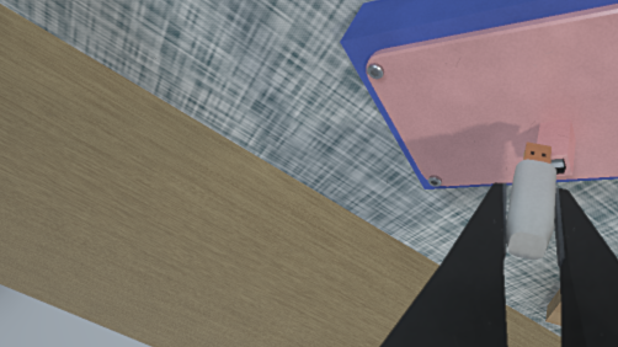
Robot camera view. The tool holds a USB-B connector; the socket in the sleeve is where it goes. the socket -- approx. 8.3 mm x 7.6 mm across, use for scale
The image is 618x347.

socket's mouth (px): [553, 167]
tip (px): [536, 152]
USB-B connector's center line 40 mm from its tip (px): [527, 241]
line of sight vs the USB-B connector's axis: 36°
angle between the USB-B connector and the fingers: 10°
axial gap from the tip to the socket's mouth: 2.5 mm
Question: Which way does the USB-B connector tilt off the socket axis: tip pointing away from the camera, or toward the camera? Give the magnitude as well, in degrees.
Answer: away, 11°
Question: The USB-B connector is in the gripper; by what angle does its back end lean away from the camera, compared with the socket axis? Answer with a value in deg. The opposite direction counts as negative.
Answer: -11
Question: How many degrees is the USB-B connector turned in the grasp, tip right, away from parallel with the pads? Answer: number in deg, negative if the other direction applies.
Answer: 7
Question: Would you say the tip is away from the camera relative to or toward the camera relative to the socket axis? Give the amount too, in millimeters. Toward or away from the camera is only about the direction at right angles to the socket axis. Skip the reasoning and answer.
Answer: toward, 8.5 mm
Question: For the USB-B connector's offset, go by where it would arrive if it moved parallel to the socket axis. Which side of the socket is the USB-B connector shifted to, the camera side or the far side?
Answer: The camera side, 8.5 mm.
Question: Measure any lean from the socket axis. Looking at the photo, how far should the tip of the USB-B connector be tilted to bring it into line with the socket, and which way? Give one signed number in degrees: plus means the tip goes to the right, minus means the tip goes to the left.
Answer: 2°
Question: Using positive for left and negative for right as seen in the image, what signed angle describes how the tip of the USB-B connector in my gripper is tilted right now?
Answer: 2°
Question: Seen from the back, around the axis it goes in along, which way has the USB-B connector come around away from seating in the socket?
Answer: Clockwise
